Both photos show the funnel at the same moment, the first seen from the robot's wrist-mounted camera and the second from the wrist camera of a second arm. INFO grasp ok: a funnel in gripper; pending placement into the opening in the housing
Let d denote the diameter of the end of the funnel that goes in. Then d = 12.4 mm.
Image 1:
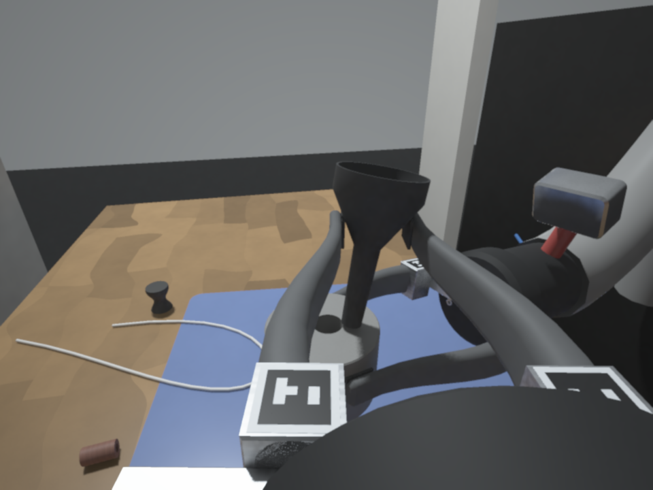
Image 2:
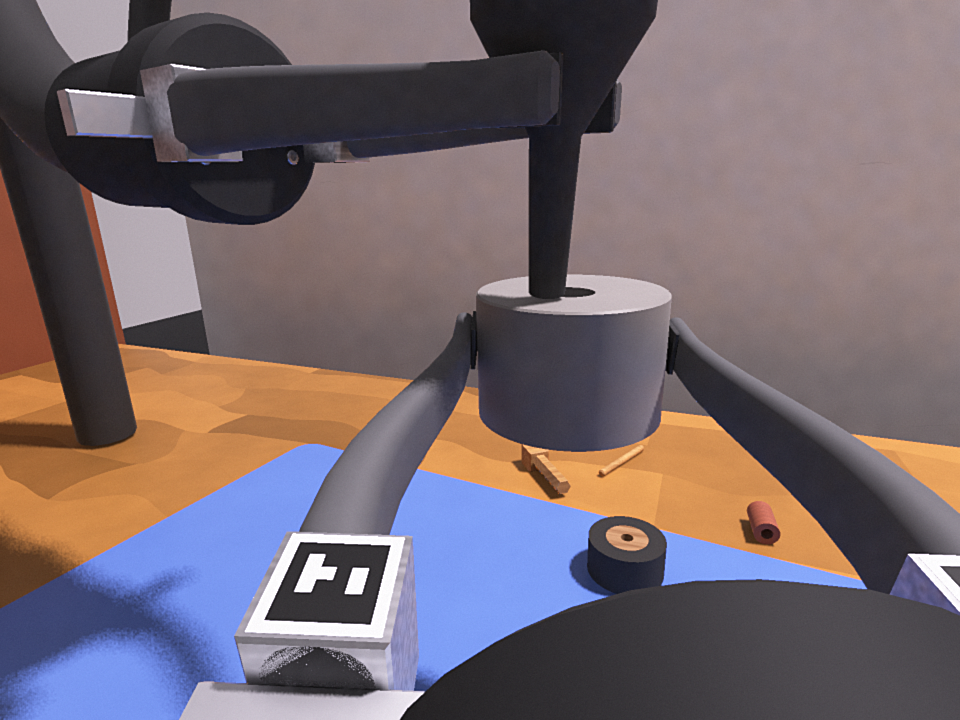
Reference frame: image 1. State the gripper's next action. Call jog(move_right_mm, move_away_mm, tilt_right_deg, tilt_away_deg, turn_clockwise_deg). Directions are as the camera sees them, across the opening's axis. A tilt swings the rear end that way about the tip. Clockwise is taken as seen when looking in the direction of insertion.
jog(-11.3, 0.9, -8, -7, 0)
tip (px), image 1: [351, 322]
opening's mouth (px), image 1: [327, 323]
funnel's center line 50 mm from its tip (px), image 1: [372, 224]
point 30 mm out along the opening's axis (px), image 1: [328, 270]
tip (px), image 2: [546, 292]
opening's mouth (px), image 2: [569, 292]
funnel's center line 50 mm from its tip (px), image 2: [557, 86]
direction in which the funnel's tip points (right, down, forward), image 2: [0.01, 0.87, 0.49]
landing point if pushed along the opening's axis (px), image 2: [546, 298]
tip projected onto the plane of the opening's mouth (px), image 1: [351, 325]
